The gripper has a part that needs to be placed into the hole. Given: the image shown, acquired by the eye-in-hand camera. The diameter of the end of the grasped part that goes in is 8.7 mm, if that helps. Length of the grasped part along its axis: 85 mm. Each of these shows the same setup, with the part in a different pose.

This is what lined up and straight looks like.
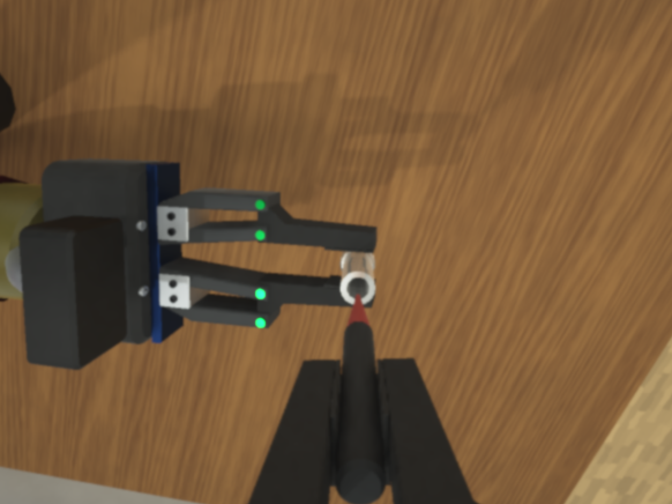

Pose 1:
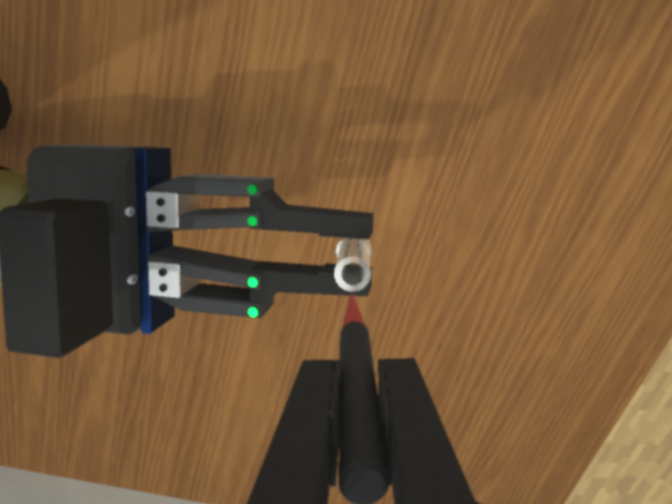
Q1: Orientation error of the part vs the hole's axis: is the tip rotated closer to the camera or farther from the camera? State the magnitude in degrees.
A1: 0 degrees
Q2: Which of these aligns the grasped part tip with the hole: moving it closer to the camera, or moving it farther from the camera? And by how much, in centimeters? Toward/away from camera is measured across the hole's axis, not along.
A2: 0.83 cm closer
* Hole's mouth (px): (352, 274)
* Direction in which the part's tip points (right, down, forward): [-0.04, -0.10, 0.99]

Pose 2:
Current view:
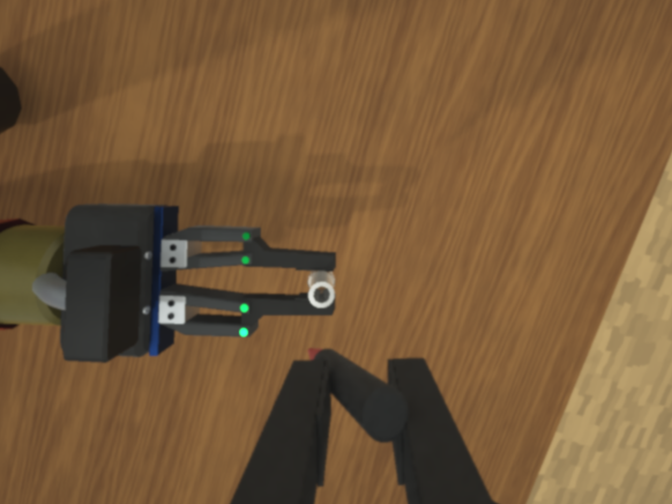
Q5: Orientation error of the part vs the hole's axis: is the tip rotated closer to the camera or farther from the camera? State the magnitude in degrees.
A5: 14 degrees farther
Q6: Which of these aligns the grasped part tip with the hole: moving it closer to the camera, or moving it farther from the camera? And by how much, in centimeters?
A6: 0.32 cm closer
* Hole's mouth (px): (321, 294)
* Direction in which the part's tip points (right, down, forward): [-0.29, 0.27, 0.92]

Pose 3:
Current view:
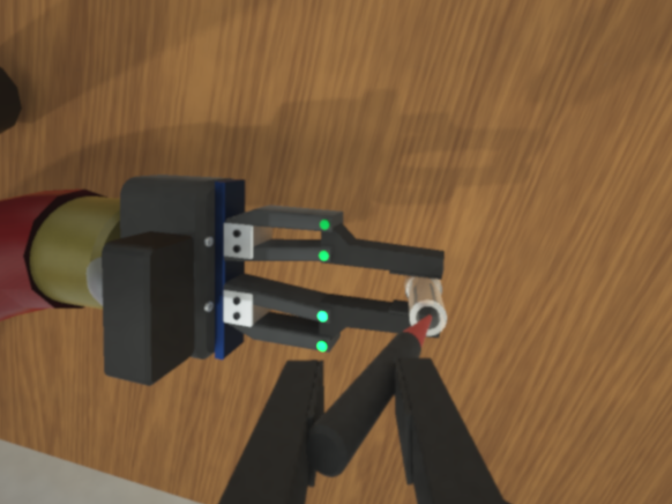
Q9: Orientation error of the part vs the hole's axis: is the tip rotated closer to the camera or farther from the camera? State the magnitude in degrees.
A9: 8 degrees farther
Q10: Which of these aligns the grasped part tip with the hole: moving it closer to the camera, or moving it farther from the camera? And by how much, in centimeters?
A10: 0.13 cm farther
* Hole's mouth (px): (428, 317)
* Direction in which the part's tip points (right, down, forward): [0.41, 0.03, 0.91]

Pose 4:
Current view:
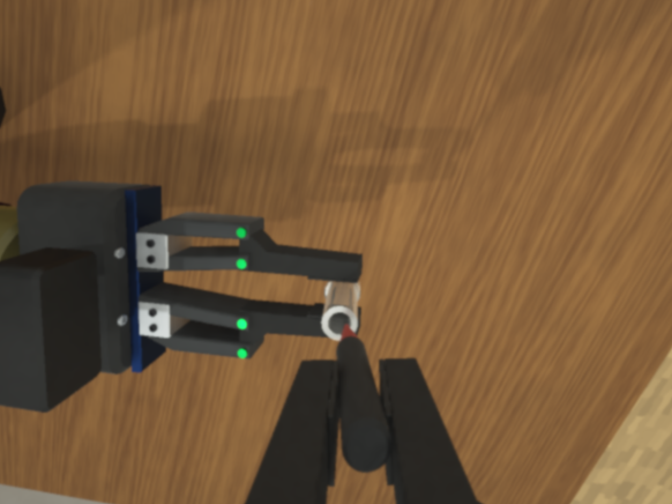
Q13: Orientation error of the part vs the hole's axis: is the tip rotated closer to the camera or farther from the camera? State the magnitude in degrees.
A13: 13 degrees farther
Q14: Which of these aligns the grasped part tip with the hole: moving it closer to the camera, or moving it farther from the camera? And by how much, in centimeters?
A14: 0.03 cm farther
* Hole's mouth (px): (339, 323)
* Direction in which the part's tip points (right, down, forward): [-0.07, 0.12, 0.99]

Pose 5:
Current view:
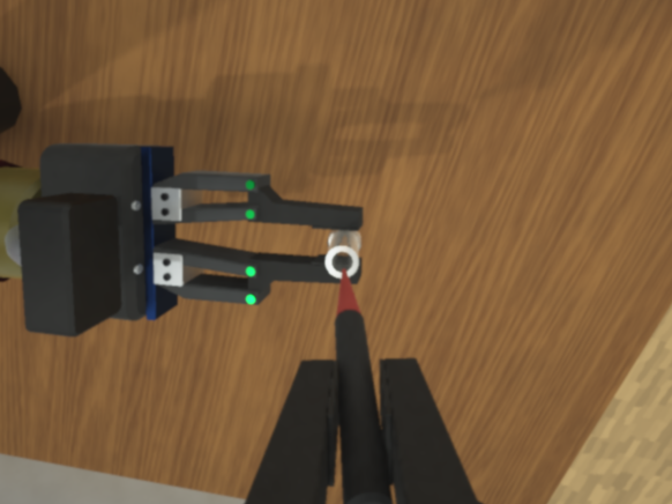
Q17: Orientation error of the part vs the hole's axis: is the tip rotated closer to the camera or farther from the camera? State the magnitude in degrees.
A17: 11 degrees closer
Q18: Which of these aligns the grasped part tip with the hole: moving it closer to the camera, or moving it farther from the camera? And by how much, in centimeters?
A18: 0.25 cm farther
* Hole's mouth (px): (342, 262)
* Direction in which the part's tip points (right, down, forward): [-0.09, -0.30, 0.95]

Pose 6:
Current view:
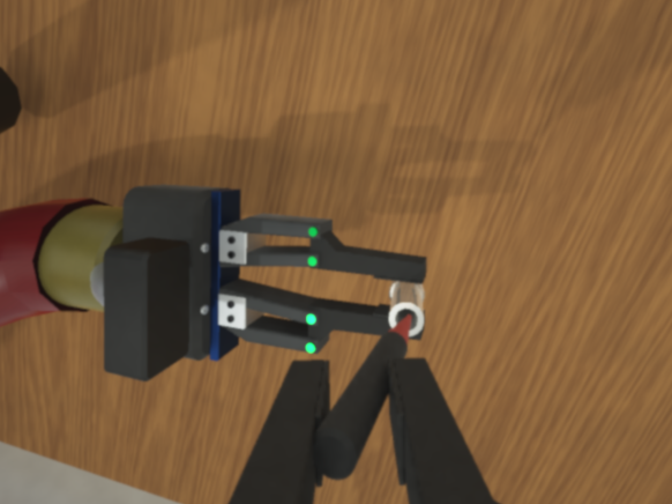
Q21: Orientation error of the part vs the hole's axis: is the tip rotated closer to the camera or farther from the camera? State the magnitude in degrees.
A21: 5 degrees farther
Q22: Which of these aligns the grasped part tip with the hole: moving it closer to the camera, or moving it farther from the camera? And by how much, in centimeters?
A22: 0.51 cm farther
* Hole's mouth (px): (406, 319)
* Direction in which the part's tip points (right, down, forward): [0.30, 0.04, 0.95]

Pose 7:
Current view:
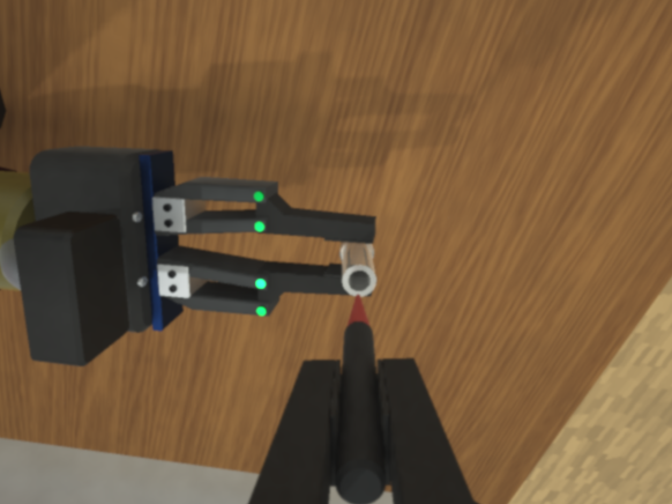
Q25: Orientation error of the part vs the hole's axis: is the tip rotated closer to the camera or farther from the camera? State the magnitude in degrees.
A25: 5 degrees farther
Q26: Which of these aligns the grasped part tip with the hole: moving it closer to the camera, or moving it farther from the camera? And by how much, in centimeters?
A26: 0.13 cm closer
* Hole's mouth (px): (359, 280)
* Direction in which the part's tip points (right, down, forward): [-0.01, -0.10, 0.99]
